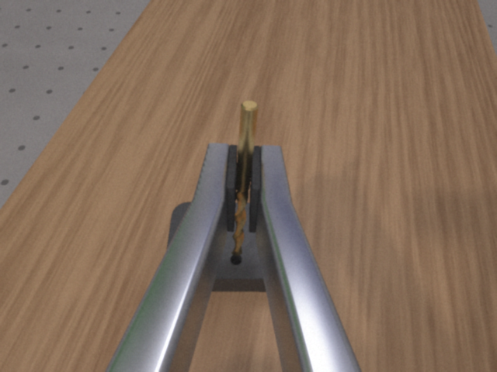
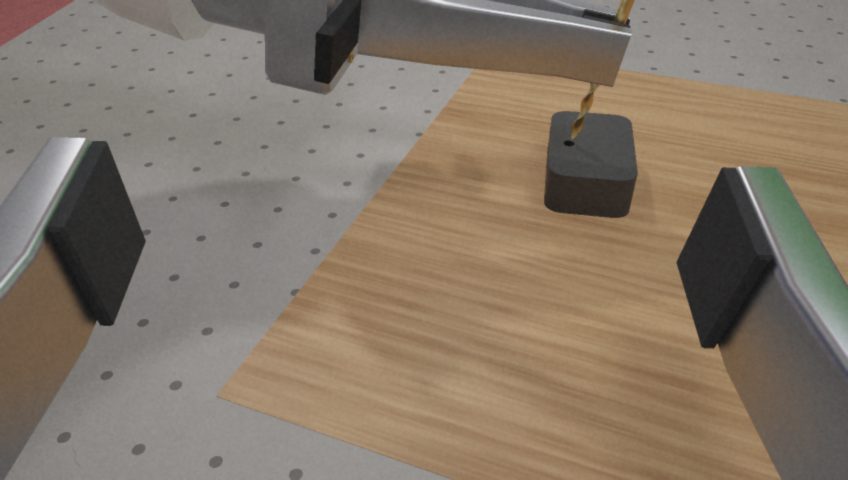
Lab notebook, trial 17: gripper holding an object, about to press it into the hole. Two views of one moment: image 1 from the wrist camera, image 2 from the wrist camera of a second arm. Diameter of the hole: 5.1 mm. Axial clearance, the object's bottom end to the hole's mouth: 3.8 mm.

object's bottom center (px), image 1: (236, 253)
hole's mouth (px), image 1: (236, 259)
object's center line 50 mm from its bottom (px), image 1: (244, 166)
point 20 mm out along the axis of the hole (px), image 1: (236, 240)
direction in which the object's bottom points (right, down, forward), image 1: [-0.07, 0.70, 0.71]
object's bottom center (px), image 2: (573, 136)
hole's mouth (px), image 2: (569, 143)
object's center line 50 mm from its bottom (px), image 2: (614, 33)
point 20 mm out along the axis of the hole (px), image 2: (574, 103)
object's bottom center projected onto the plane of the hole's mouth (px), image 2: (572, 143)
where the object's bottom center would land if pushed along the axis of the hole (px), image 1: (236, 256)
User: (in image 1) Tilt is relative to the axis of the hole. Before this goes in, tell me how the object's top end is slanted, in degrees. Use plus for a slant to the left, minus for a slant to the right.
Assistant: -2.4°
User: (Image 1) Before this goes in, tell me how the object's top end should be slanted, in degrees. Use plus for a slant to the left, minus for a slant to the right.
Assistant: +2.4°
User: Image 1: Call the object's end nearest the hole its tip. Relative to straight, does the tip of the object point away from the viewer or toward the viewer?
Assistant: toward
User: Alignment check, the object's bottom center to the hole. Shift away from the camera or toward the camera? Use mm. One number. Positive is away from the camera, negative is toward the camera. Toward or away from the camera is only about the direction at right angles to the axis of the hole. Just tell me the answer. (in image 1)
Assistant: -1.4
